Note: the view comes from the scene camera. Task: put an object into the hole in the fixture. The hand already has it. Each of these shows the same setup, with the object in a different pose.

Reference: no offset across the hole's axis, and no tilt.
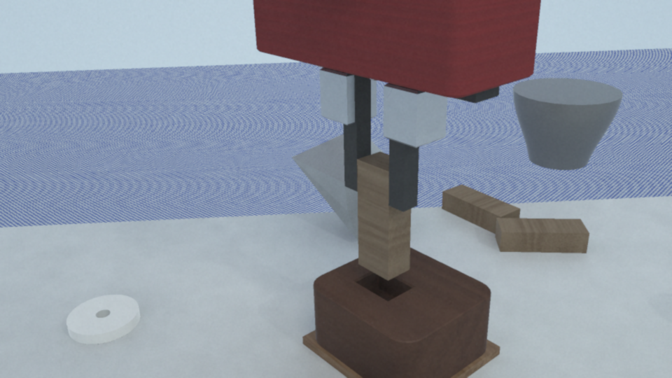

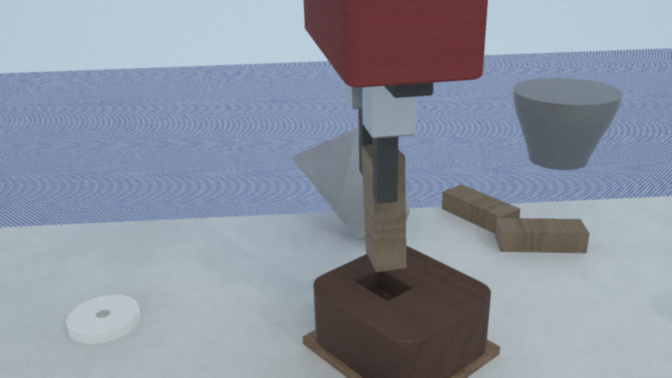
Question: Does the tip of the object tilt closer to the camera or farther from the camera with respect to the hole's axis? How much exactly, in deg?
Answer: Closer, 1.5°
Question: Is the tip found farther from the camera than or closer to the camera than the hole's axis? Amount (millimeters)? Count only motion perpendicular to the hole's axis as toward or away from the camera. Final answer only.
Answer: Closer, 2.1 mm
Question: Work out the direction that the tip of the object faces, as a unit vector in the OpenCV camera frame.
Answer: [0.05, 0.92, 0.38]

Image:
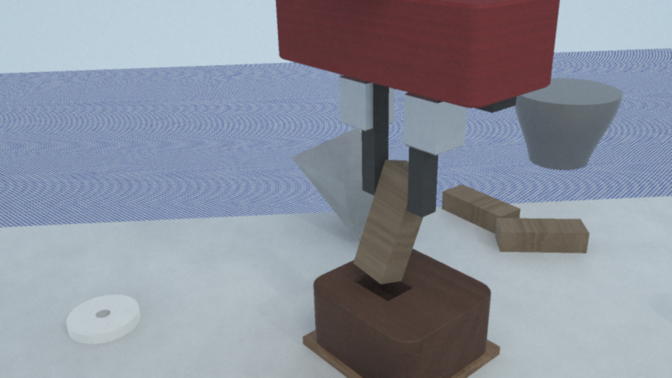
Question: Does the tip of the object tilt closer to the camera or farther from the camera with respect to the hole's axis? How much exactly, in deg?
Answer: Closer, 6.5°
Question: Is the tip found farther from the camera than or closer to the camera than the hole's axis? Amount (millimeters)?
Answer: Farther, 1.6 mm
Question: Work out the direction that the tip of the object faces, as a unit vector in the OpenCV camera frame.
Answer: [-0.26, 0.91, 0.31]

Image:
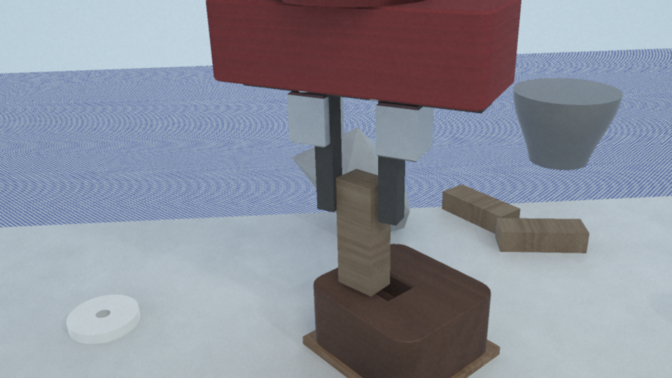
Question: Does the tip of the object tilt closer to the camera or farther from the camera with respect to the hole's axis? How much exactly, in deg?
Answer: Closer, 0.3°
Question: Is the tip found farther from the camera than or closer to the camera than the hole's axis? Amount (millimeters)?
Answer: Closer, 2.7 mm
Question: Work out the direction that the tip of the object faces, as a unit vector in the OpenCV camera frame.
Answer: [0.03, 0.92, 0.40]

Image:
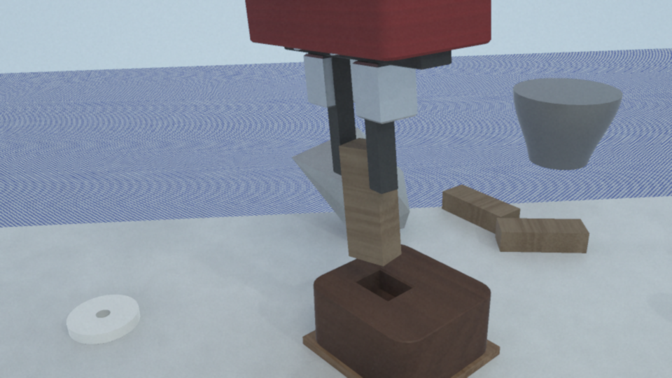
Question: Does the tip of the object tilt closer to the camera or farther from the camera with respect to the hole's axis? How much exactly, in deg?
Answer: Closer, 3.9°
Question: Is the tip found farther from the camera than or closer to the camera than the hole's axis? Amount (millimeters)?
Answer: Closer, 2.6 mm
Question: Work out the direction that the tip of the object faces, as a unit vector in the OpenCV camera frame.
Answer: [0.09, 0.94, 0.34]
